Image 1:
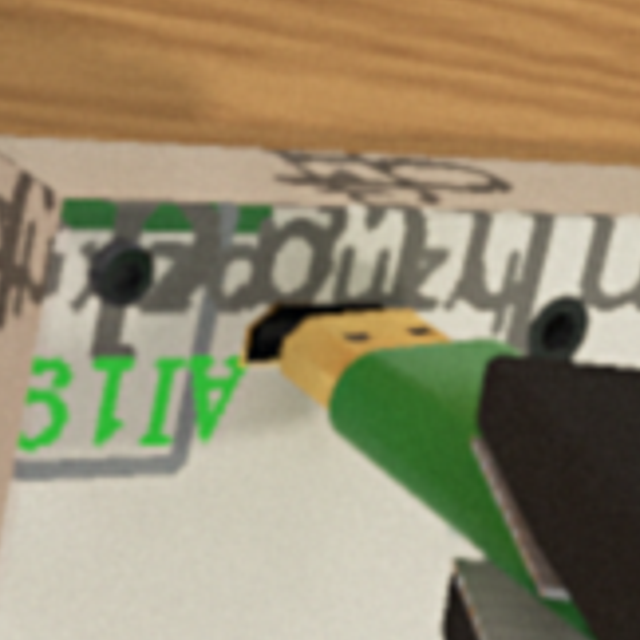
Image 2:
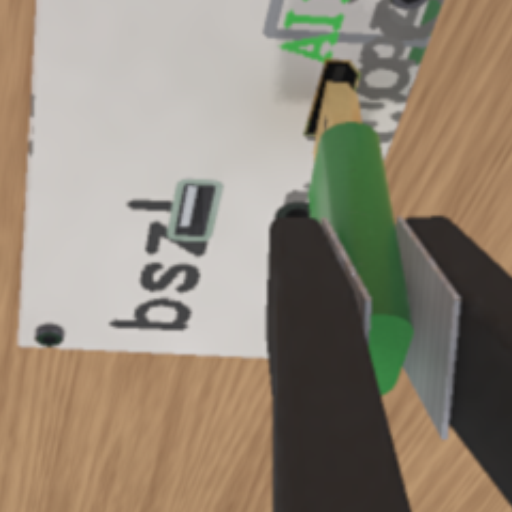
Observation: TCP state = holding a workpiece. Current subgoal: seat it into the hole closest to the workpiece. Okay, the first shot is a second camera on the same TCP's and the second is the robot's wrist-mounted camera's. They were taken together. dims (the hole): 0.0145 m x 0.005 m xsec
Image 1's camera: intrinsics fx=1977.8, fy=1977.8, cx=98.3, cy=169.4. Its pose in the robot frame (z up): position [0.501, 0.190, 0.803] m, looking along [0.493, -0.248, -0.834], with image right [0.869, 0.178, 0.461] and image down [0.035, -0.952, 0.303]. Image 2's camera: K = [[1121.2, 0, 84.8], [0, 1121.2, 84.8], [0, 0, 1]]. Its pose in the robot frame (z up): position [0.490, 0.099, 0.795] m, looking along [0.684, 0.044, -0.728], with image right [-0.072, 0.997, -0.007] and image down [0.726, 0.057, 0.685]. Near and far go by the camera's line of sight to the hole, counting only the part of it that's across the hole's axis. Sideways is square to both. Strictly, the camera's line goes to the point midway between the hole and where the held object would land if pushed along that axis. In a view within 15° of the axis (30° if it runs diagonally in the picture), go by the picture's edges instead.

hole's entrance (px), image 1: [322, 333]
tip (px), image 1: [353, 337]
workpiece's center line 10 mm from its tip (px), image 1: [427, 391]
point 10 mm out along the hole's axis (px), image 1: [393, 381]
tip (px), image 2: [335, 117]
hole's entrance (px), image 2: [333, 99]
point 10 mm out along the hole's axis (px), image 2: [344, 150]
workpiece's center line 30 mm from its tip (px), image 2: [361, 293]
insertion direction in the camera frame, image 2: [0.01, -0.69, 0.73]
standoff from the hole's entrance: 2.0 mm
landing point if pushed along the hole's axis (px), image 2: [333, 107]
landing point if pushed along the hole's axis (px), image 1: [339, 328]
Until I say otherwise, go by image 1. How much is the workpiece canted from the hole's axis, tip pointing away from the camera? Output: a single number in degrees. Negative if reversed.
-2
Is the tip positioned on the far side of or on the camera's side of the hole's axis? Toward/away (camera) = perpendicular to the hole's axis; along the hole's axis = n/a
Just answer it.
far side
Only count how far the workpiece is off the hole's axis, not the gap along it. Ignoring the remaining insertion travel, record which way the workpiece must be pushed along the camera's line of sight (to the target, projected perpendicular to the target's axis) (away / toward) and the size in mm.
Toward, 1.3 mm
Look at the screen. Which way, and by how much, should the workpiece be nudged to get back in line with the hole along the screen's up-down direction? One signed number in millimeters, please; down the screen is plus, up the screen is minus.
+1.1 mm
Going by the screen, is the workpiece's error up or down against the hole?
The error is up on the screen.
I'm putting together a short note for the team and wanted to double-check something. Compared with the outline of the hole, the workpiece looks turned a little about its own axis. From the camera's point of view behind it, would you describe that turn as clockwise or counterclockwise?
Counterclockwise
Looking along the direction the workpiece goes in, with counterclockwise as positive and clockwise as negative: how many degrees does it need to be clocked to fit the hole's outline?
-4°
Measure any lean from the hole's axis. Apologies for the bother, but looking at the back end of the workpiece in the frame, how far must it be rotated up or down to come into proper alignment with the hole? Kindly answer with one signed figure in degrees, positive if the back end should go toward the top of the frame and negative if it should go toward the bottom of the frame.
+2°
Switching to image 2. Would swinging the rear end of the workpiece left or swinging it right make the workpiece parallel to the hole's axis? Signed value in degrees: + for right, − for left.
+3
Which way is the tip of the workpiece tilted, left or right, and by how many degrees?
Right, 3 degrees
